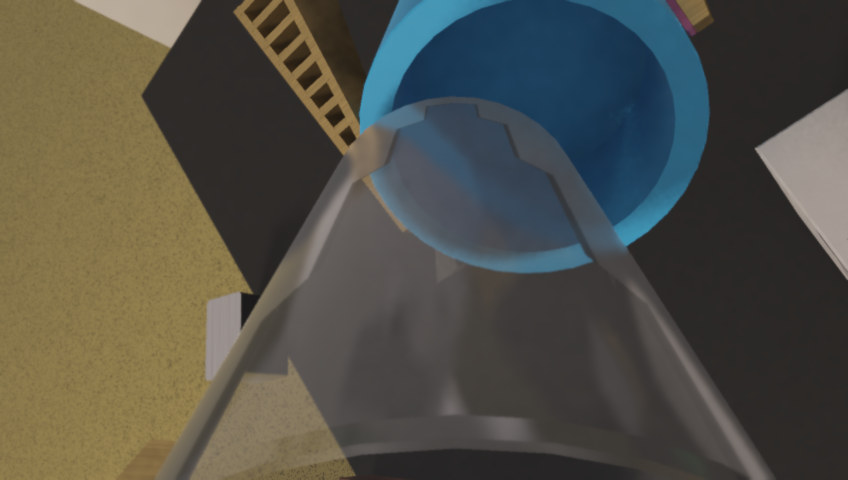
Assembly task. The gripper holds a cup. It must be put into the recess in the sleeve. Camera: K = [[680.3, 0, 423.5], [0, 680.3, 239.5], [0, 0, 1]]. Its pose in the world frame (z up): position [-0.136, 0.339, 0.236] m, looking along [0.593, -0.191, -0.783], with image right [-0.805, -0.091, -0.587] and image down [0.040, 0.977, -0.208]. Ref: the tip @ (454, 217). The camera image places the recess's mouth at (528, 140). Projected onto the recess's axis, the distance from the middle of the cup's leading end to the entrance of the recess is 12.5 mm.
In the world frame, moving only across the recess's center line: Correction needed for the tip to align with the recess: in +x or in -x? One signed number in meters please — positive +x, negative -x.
-0.0171
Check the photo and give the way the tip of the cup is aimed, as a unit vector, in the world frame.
[0.46, -0.68, -0.58]
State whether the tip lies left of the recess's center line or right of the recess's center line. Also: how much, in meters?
0.0149 m left
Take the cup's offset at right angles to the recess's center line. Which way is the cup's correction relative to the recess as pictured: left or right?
Right
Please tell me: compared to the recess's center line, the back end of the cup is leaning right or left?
Right
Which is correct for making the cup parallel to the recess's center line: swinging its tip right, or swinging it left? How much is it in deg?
4 degrees right
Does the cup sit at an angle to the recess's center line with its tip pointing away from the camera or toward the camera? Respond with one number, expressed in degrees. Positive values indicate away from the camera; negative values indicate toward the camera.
+5
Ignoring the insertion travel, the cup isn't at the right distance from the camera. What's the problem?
It's too far from the camera.
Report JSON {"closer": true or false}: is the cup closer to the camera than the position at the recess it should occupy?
{"closer": false}
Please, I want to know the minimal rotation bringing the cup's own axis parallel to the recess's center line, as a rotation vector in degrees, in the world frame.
[-2, 3, -5]
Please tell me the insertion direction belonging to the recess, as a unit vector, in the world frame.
[0.37, -0.74, -0.57]
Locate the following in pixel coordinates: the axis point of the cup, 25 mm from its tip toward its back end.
(455, 286)
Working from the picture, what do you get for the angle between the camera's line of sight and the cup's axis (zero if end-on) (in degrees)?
30
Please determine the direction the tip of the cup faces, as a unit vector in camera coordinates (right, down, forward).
[0.03, -0.52, 0.85]
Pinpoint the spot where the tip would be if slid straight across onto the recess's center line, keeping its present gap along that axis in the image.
(529, 170)
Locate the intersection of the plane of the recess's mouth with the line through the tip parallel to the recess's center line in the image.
(457, 185)
